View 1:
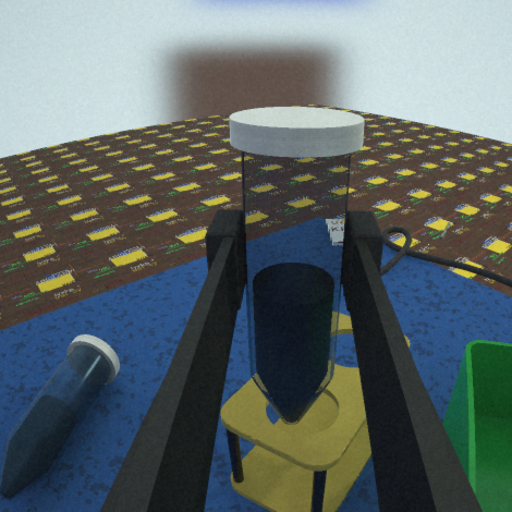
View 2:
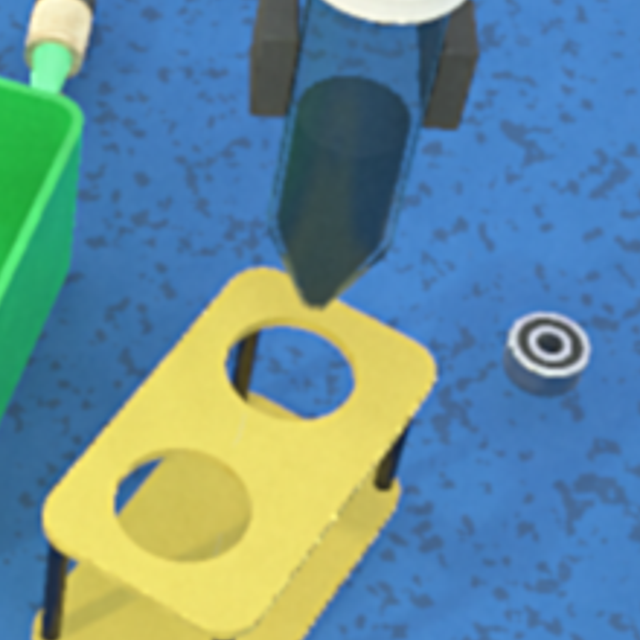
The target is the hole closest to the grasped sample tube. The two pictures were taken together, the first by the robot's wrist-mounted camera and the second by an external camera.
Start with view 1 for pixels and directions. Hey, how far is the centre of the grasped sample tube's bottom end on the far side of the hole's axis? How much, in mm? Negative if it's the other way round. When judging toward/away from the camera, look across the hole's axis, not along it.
-14

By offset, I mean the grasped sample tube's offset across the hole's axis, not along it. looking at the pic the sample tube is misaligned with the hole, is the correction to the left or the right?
to the right

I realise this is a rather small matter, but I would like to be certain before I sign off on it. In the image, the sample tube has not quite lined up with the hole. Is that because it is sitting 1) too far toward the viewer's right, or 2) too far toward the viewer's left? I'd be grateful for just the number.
2
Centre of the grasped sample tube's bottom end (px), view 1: (291, 418)
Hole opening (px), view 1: (302, 407)
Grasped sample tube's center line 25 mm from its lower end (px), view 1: (292, 368)
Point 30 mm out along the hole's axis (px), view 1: (304, 351)
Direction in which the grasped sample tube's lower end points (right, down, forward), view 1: [-0.02, 0.89, 0.45]
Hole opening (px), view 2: (290, 368)
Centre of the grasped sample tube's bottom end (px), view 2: (314, 299)
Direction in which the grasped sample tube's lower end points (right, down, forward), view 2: [-0.03, 0.64, 0.76]
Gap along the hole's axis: 8 mm
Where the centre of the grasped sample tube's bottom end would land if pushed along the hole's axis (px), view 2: (309, 323)
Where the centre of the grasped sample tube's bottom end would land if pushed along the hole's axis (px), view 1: (291, 432)
